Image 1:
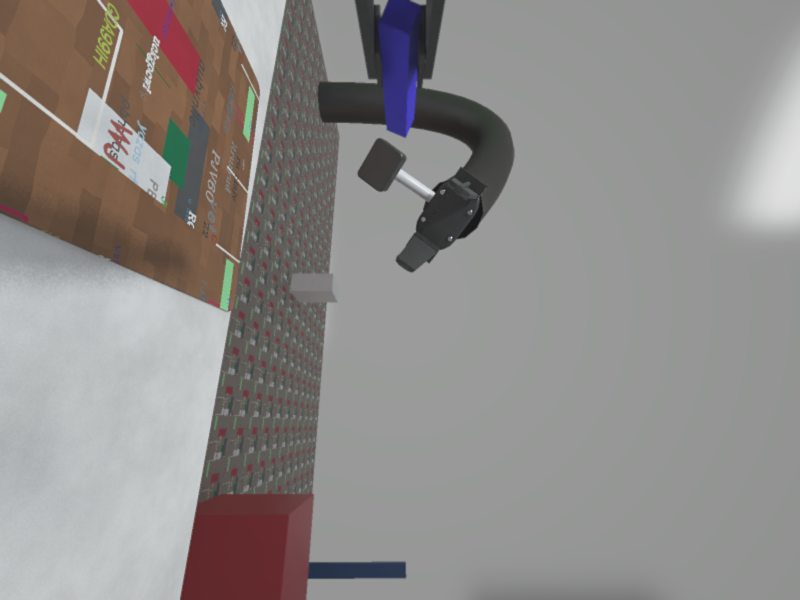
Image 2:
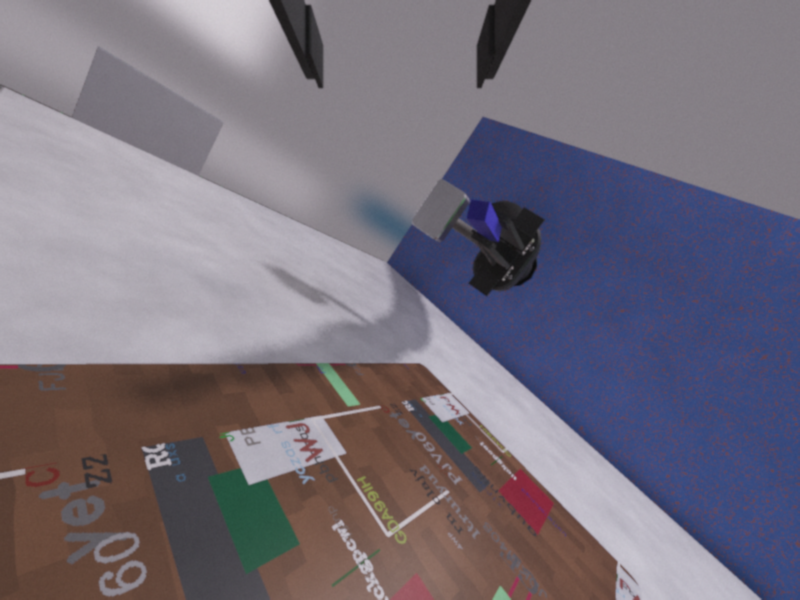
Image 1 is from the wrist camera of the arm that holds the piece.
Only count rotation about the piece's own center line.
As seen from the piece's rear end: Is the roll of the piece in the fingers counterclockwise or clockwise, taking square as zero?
clockwise

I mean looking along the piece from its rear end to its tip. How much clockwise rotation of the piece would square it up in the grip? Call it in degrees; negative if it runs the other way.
-22.7

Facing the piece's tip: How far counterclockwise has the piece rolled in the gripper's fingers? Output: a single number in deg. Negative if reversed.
22.7
